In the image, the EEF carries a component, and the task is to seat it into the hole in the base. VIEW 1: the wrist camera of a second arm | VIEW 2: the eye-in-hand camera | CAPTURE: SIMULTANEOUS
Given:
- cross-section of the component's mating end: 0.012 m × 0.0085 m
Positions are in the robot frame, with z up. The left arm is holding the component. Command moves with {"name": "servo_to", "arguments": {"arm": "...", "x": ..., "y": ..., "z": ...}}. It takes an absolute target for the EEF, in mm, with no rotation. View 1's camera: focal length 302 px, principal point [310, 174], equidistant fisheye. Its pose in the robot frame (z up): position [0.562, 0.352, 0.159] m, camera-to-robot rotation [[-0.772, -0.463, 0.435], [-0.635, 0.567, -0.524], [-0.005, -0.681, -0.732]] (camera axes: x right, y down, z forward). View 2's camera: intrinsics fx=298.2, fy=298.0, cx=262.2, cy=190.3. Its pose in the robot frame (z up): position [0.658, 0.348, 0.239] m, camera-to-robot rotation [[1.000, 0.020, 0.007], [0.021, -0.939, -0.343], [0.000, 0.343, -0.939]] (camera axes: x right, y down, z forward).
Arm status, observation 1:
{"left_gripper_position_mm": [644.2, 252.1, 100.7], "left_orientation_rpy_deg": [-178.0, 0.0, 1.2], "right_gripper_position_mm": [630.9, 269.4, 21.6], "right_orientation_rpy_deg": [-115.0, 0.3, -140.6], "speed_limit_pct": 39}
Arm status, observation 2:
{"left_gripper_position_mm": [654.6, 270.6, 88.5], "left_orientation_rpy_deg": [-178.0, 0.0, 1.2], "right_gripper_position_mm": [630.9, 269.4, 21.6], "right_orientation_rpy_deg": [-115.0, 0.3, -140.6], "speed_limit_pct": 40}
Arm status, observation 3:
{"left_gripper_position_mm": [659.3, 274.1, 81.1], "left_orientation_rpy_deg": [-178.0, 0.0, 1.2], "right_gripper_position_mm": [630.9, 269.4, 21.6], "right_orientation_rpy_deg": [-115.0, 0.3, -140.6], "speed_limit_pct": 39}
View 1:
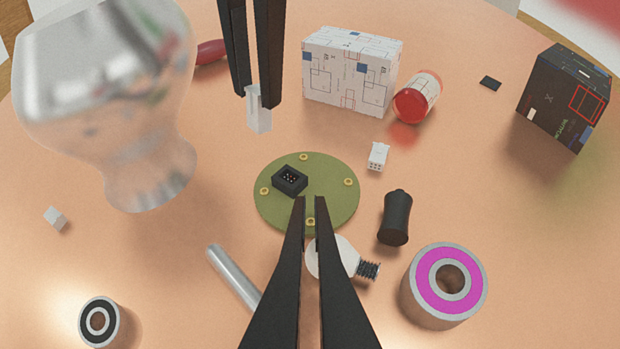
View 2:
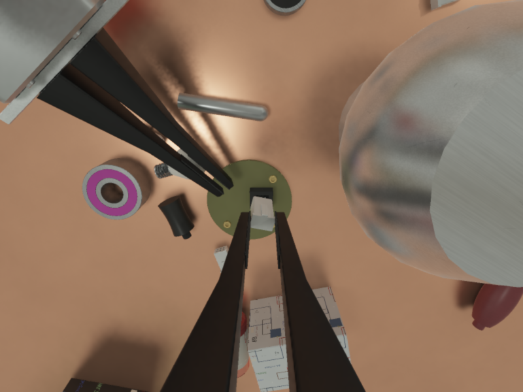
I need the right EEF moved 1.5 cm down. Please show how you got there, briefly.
Now at [630.9, 269.4, 21.6]
Move by [0.0, 0.0, -15.0]
x: 630.9 + 0.0 = 630.9
y: 269.4 + 0.0 = 269.4
z: 21.6 - 15.0 = 6.6
Final answer: {"name": "servo_to", "arguments": {"arm": "right", "x": 630.9, "y": 269.4, "z": 6.6}}
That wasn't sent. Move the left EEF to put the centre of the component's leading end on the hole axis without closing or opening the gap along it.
{"name": "servo_to", "arguments": {"arm": "left", "x": 659.4, "y": 255.3, "z": 81.1}}
